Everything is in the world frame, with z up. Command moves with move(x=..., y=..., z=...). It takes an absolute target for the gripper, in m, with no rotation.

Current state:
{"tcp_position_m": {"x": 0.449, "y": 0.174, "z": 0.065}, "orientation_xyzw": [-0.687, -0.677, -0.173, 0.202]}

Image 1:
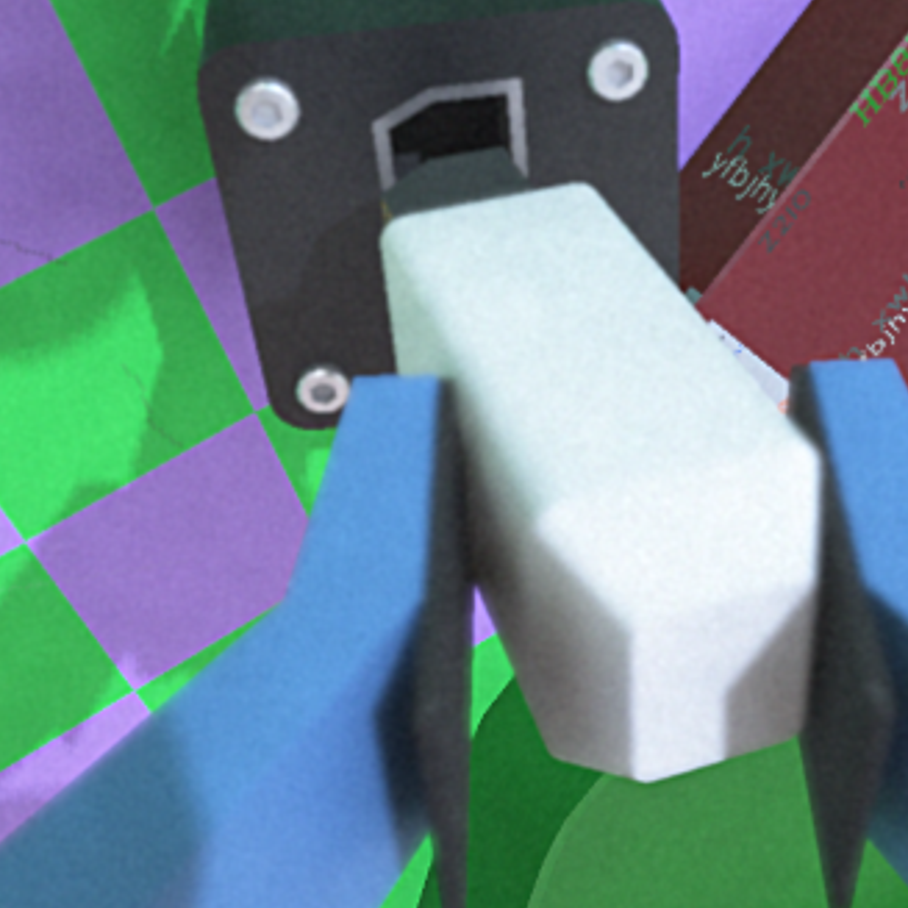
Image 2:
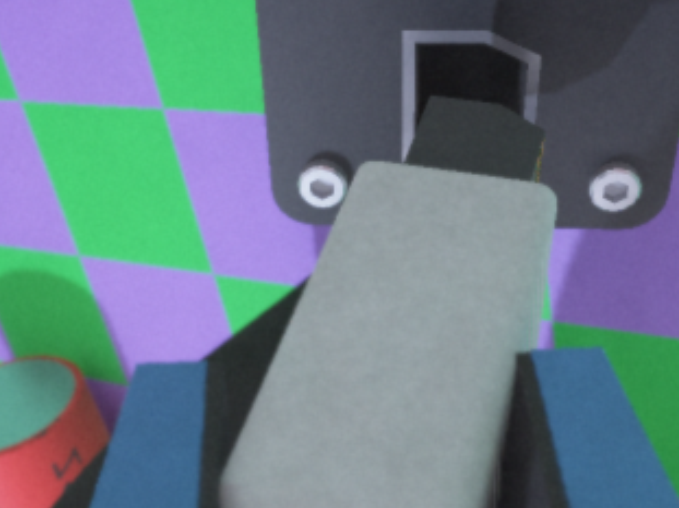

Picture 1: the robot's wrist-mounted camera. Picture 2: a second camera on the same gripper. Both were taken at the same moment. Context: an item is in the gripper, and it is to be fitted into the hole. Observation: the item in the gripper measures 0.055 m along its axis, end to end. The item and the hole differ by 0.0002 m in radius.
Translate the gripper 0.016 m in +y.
move(x=0.449, y=0.190, z=0.065)

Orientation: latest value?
[-0.687, -0.677, -0.173, 0.202]
